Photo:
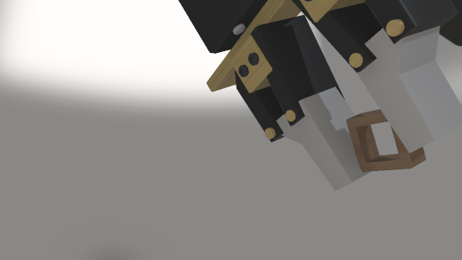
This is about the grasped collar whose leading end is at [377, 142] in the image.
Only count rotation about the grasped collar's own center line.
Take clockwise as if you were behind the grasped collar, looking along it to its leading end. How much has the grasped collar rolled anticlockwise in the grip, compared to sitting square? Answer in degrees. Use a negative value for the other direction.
20
